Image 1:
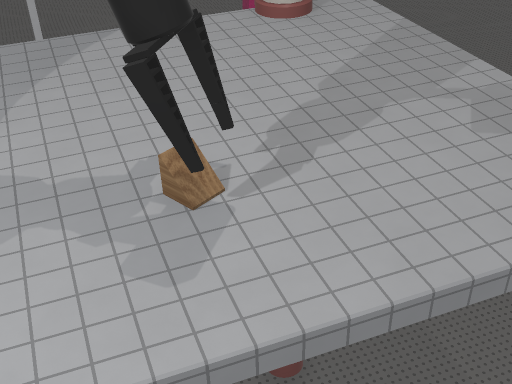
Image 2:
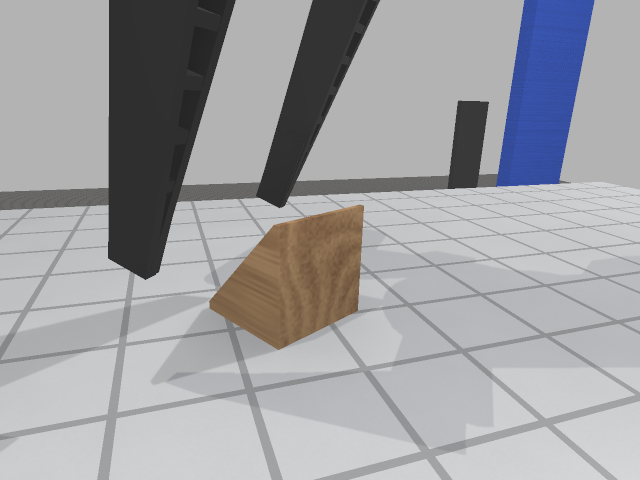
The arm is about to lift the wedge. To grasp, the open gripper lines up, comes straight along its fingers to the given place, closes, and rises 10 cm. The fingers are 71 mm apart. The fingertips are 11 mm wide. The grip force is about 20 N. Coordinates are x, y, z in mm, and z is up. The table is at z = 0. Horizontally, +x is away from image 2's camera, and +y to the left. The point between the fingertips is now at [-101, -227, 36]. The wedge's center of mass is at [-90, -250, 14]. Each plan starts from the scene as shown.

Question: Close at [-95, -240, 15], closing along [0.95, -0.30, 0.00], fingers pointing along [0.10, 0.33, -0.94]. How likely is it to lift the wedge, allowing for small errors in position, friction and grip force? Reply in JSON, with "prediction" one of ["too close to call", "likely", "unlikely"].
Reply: {"prediction": "too close to call"}

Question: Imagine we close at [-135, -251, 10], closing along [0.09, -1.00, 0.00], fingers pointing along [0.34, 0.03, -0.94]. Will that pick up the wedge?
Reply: No.
